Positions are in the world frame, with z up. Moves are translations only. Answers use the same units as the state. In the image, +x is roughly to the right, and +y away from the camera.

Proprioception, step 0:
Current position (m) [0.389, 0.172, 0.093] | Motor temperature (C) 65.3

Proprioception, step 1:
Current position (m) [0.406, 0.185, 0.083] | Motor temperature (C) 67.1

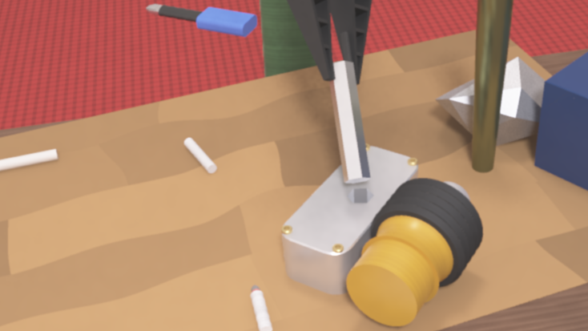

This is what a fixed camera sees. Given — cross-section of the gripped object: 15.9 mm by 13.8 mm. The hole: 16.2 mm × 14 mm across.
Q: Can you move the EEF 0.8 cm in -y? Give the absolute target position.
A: [0.406, 0.177, 0.083]
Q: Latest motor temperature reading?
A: 67.1 C
